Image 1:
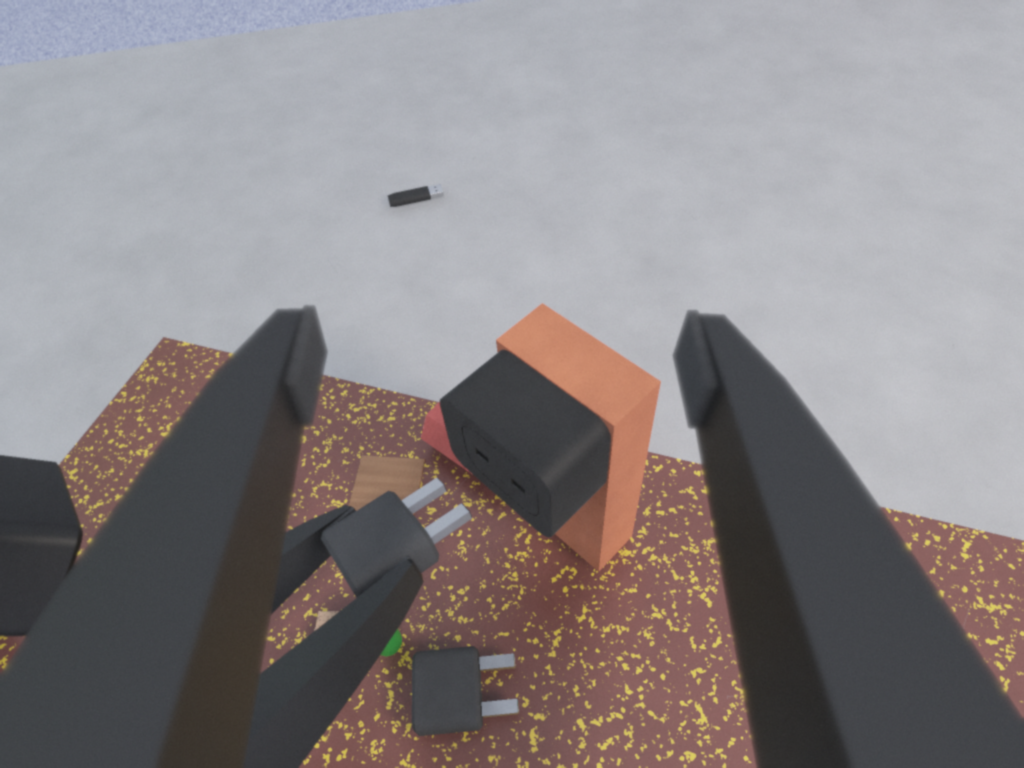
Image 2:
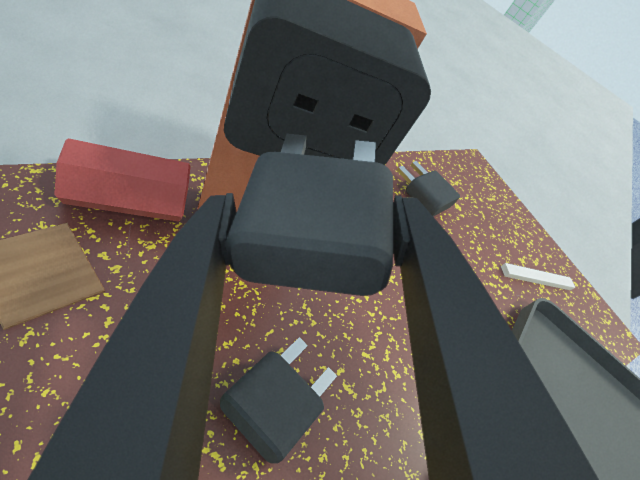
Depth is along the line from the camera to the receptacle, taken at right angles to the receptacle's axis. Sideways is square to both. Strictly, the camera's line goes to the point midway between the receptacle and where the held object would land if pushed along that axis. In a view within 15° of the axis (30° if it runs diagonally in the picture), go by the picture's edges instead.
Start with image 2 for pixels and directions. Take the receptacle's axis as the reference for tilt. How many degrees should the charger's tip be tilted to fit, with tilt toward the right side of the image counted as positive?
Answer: -8°
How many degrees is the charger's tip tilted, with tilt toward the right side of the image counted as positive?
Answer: 8°
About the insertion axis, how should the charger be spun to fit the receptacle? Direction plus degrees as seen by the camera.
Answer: CW 21°
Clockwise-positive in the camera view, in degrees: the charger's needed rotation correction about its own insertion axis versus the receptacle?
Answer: 21°
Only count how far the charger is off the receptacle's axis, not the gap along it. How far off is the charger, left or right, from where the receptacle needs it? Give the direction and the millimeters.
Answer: 2 mm left
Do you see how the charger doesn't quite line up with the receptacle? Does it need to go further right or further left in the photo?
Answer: It needs to go further right.
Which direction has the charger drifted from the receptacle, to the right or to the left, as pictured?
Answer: It has drifted to the left.
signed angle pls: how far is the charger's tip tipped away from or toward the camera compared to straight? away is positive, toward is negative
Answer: +4°
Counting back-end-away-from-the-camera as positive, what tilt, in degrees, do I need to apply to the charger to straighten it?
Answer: 4 degrees
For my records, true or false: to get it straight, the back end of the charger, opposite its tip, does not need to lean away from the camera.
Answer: False
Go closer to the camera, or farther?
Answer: Farther.
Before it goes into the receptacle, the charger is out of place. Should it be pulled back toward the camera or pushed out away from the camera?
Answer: Pushed out
